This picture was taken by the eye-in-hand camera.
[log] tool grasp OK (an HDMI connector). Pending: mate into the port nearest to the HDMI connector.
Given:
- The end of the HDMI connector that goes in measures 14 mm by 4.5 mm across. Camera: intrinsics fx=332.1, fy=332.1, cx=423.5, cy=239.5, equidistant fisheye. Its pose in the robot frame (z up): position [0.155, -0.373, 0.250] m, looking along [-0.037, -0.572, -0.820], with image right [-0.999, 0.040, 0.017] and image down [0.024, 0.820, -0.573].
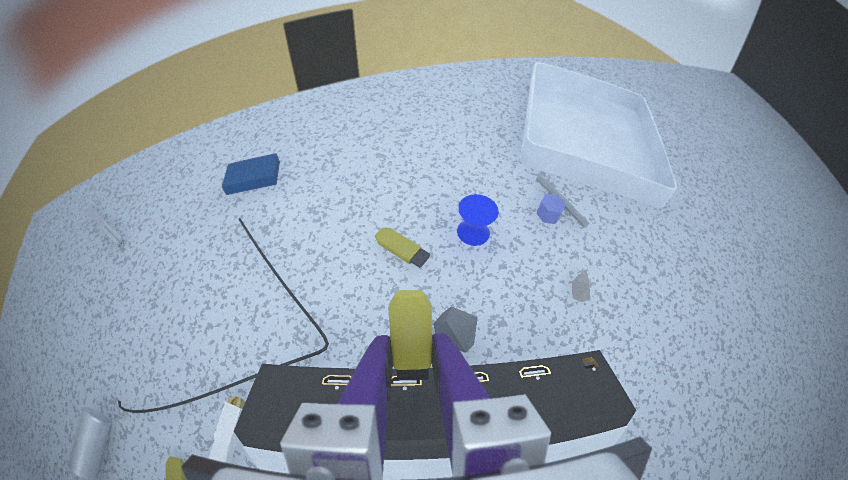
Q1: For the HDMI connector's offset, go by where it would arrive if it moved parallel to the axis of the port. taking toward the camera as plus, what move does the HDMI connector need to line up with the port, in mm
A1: -5.0 mm
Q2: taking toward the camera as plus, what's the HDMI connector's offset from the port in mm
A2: +5.0 mm
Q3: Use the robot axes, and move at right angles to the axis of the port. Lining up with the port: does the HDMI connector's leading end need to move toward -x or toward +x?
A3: +x
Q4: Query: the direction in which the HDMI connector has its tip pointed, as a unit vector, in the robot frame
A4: [0.00, 0.51, -0.86]
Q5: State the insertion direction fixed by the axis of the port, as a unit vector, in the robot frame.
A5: [0.00, 0.51, -0.86]
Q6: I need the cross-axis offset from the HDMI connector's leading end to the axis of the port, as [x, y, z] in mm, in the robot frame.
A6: [3.9, -4.2, -2.4]
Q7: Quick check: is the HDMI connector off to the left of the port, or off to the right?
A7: It's off to the right.
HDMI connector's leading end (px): (412, 377)
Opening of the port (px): (404, 380)
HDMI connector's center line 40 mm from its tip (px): (410, 307)
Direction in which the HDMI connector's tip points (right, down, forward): [0.01, 0.91, 0.42]
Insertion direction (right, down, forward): [0.01, 0.91, 0.42]
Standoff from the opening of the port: 7.9 mm
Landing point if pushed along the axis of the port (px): (413, 387)
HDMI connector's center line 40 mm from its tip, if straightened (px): (410, 307)
